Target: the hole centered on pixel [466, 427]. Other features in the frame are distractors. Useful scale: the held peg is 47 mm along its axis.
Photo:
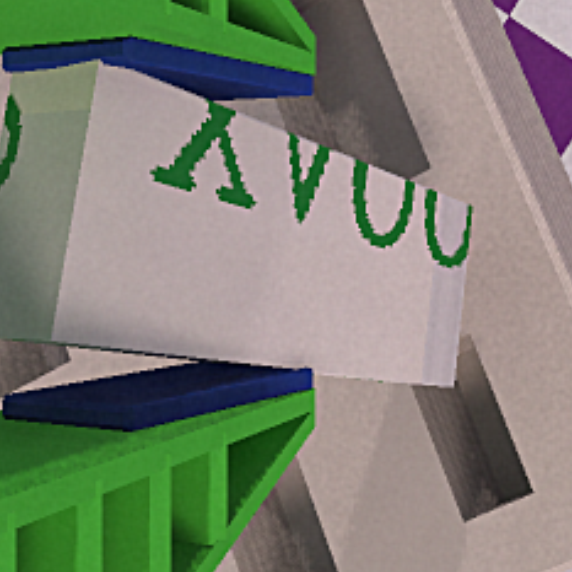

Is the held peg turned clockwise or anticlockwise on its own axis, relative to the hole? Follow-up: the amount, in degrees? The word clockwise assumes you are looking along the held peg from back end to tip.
clockwise, 26 degrees
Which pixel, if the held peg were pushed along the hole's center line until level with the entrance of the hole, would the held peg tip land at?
[466, 294]
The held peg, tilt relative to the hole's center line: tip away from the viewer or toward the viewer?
toward
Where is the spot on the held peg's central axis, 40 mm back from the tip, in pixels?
[118, 218]
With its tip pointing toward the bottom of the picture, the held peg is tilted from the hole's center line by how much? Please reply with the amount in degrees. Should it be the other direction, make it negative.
9
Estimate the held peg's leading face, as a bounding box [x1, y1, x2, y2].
[383, 205, 472, 387]
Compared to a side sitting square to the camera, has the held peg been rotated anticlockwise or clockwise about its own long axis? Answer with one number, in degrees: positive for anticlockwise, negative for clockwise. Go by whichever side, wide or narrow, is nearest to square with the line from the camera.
10
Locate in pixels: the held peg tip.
[427, 294]
